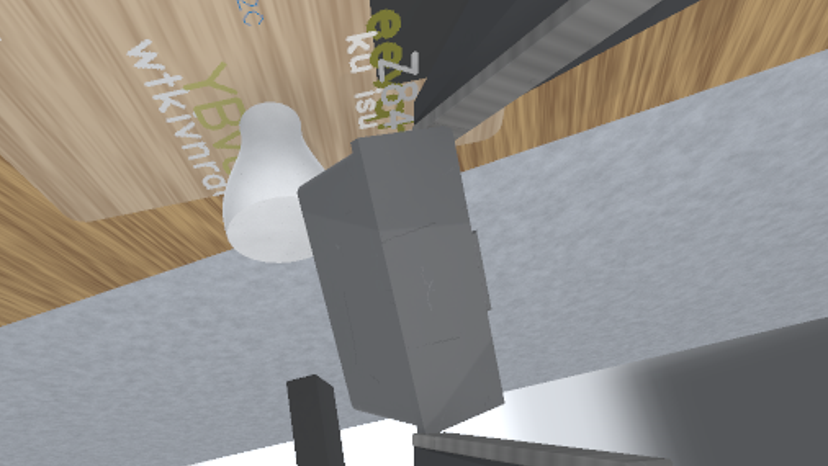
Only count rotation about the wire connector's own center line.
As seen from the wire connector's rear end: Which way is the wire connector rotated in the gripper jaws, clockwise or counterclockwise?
counterclockwise
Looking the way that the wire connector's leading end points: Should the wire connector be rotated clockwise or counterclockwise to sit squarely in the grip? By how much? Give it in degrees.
clockwise, 18°
